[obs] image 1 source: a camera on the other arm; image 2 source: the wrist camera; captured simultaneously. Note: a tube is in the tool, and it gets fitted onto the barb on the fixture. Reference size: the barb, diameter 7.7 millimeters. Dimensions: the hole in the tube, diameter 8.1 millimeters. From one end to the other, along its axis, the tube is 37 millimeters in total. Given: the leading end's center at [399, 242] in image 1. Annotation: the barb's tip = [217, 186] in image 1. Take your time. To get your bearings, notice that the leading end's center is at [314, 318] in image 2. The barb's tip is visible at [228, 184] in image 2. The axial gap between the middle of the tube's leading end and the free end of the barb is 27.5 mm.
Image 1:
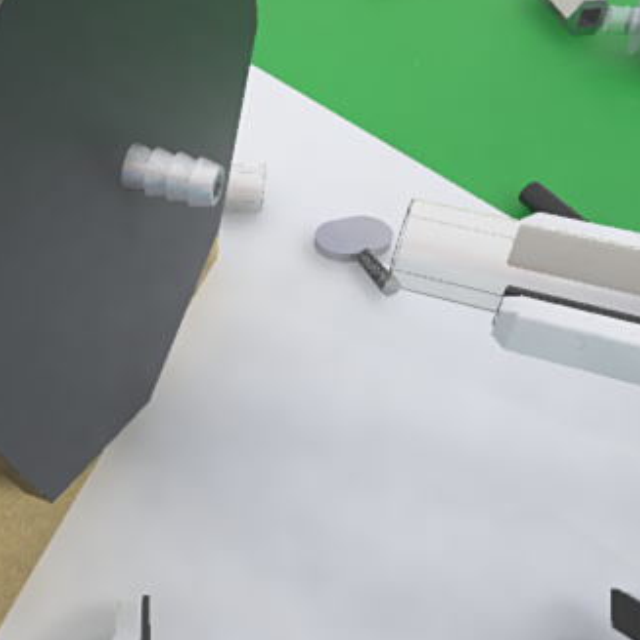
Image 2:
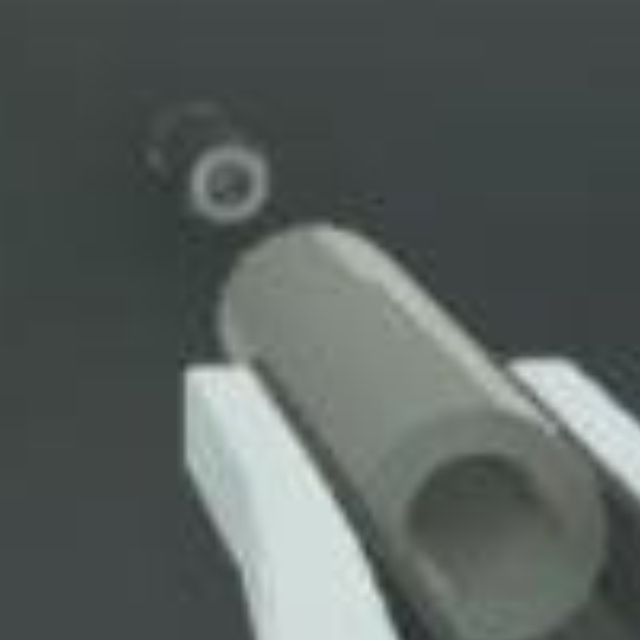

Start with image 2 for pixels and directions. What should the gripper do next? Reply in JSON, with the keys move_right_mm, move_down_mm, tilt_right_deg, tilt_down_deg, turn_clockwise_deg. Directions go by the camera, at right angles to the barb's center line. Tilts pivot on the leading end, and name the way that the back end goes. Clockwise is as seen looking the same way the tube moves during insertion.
{"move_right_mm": 0.0, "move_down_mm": -2.6, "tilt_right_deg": 1, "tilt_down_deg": 0, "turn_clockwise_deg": 0}
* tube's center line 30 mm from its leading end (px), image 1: [633, 296]
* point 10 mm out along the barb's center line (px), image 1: [282, 200]
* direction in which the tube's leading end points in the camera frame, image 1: [-0.90, -0.28, 0.34]
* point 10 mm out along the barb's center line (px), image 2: [257, 216]
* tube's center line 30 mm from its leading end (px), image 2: [444, 479]
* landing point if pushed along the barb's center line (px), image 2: [228, 216]
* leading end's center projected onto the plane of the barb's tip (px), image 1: [216, 200]
